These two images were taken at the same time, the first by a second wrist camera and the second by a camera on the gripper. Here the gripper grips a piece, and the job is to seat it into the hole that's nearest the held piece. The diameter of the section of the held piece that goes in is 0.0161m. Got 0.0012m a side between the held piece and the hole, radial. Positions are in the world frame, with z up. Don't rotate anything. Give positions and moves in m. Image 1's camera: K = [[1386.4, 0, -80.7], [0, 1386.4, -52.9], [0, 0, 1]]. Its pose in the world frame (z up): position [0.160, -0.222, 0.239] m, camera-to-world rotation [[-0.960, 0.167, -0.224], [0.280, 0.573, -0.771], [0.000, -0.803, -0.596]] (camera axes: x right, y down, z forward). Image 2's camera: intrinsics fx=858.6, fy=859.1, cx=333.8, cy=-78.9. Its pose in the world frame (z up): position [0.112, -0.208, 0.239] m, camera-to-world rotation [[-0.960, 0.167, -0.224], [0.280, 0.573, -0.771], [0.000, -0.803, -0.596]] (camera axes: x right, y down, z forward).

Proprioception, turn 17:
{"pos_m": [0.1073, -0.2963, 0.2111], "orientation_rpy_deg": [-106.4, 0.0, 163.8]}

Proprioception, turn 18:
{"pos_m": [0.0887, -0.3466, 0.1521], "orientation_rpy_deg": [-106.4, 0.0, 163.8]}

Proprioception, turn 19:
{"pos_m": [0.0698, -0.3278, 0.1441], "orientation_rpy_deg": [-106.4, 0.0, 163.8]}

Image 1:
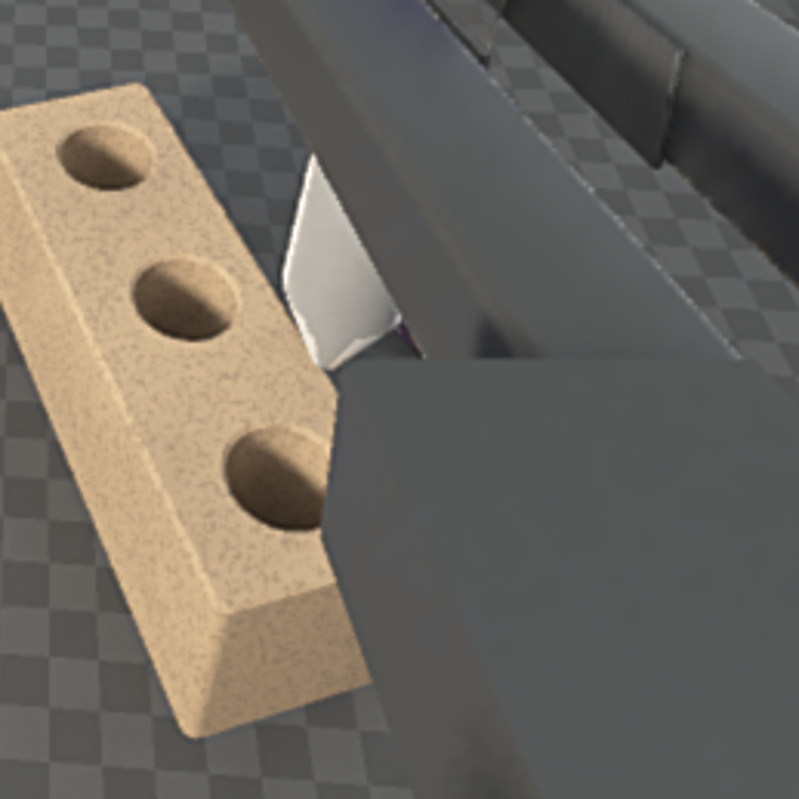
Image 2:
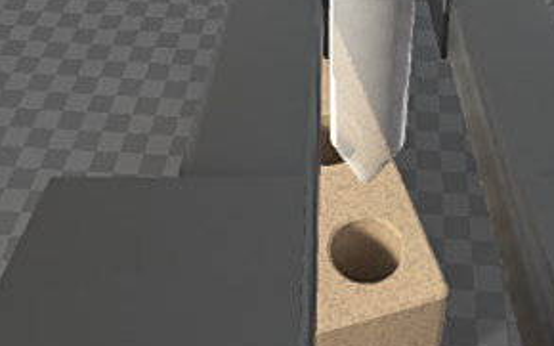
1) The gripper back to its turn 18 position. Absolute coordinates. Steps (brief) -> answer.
Now at [0.0698, -0.3278, 0.1441]
Move by [0.0189, -0.0188, 0.0080]
x: 0.0698 + 0.0189 = 0.0887
y: -0.3278 - 0.0188 = -0.3466
z: 0.1441 + 0.0080 = 0.1521
Answer: [0.0887, -0.3466, 0.1521]
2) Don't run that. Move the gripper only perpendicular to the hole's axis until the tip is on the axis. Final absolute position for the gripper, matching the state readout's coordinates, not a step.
[0.0678, -0.3317, 0.1441]
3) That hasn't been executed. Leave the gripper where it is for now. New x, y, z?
[0.0698, -0.3278, 0.1441]
